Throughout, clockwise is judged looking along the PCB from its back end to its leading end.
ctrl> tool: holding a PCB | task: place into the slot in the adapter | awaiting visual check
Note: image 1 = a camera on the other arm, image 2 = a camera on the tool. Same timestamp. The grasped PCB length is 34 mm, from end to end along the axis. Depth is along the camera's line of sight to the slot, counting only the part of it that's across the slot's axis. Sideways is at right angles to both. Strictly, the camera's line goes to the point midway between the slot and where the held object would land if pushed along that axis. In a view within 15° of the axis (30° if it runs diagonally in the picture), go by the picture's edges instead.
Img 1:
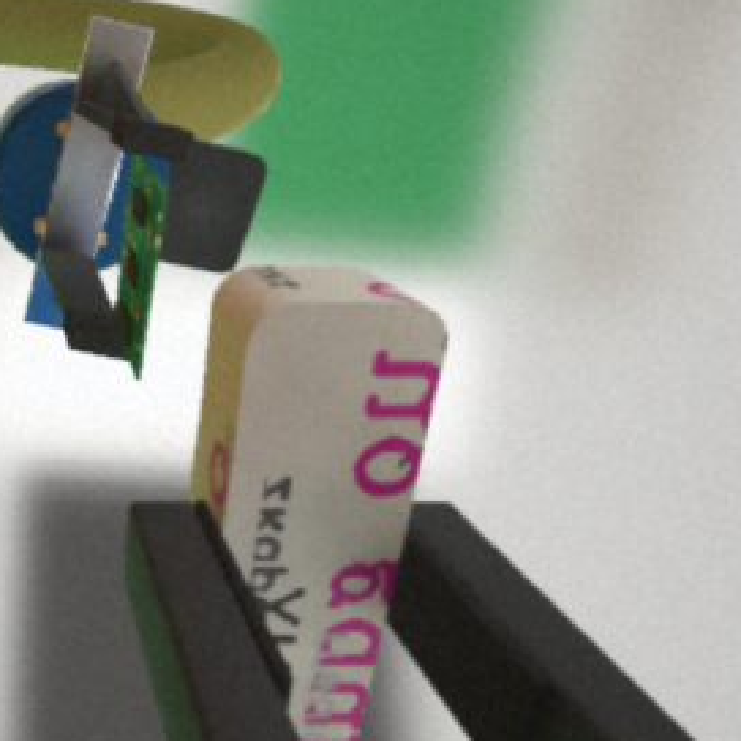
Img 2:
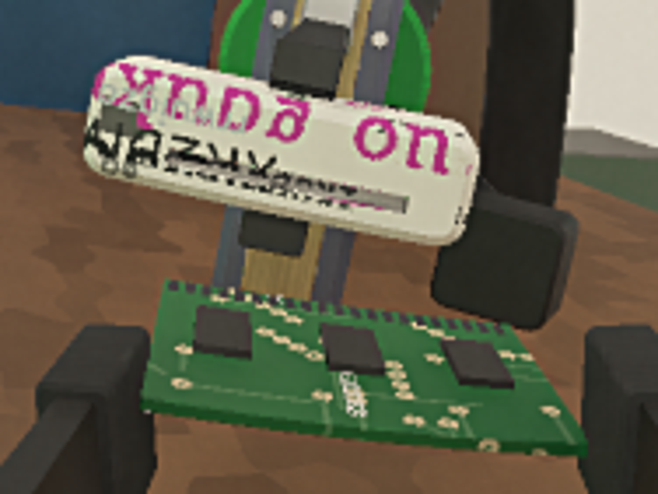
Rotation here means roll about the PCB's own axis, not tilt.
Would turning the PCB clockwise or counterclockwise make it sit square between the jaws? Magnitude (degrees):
Counterclockwise, 10 degrees

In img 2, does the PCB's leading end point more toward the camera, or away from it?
Away

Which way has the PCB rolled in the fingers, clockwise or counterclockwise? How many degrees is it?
Clockwise, 10 degrees
